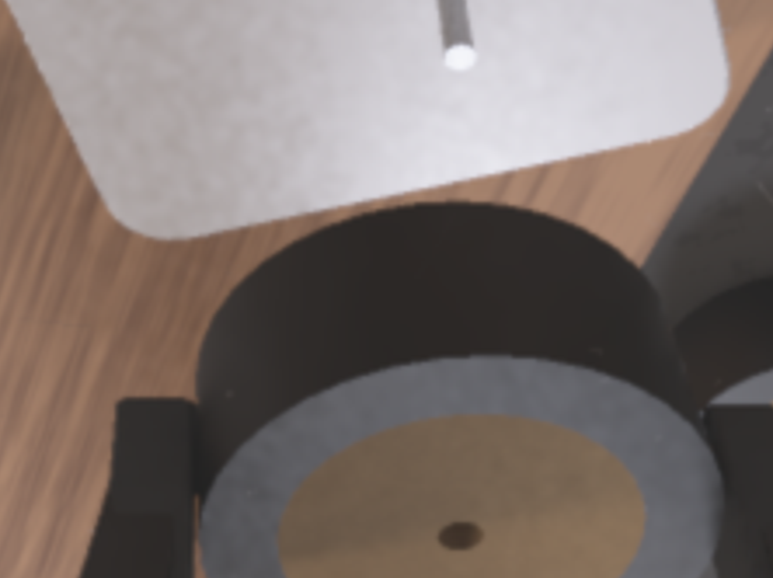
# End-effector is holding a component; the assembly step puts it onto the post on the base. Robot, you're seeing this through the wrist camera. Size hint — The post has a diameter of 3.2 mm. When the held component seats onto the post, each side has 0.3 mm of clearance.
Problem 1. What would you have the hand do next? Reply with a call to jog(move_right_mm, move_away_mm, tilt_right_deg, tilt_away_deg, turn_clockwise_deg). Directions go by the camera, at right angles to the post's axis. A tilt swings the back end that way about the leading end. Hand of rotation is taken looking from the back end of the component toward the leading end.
jog(6.7, -6.9, -3, 0, 0)
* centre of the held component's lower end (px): [431, 367]
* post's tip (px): [460, 57]
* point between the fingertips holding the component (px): [445, 437]
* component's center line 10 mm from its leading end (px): [447, 461]
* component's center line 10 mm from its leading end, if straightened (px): [441, 461]
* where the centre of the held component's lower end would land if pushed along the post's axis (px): [404, 113]
